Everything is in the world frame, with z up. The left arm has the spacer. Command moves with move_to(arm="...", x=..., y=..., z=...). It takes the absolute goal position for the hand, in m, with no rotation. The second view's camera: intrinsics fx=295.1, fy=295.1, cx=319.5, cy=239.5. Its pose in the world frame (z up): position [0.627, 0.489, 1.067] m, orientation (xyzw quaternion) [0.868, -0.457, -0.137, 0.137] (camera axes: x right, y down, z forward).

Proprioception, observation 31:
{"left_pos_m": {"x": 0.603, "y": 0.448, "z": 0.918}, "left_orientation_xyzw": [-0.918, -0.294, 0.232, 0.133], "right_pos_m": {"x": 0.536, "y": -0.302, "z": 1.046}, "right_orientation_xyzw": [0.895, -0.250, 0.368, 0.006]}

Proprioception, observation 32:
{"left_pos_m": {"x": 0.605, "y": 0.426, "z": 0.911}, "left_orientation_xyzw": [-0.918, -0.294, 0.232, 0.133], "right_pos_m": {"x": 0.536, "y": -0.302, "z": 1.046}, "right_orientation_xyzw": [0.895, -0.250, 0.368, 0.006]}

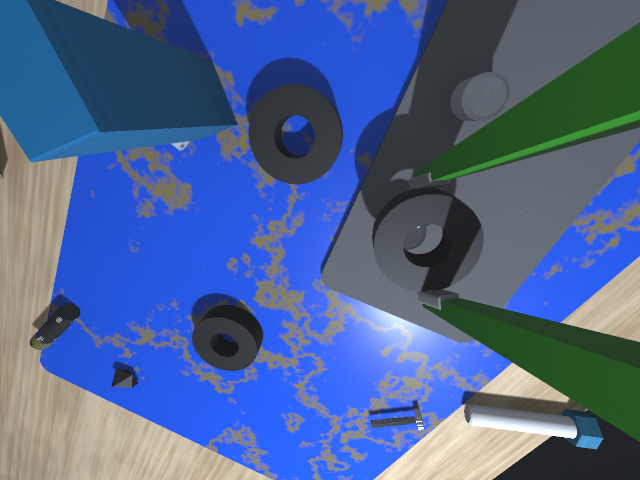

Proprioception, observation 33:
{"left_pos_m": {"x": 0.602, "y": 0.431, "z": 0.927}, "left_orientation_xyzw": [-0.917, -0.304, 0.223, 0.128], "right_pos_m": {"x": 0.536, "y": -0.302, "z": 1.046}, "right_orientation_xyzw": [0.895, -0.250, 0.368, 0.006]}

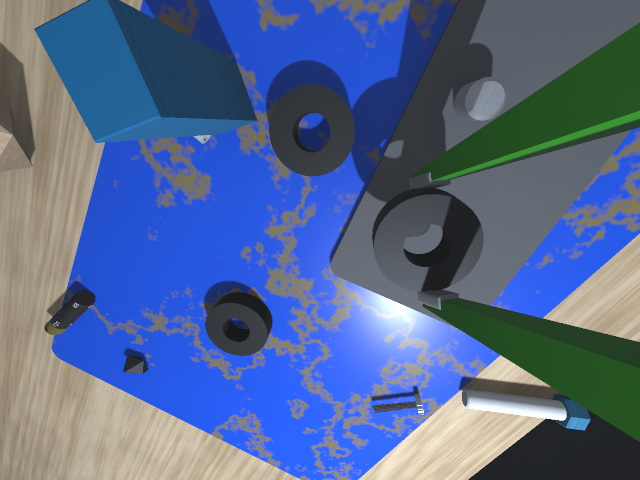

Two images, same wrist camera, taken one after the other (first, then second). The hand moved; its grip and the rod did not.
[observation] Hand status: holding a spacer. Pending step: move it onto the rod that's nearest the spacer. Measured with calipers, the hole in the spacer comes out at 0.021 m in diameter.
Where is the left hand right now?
{"x": 0.602, "y": 0.431, "z": 0.927}
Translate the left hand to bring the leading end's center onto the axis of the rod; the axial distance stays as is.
move_to(arm="left", x=0.602, y=0.431, z=0.927)
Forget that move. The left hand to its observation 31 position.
move_to(arm="left", x=0.603, y=0.448, z=0.918)
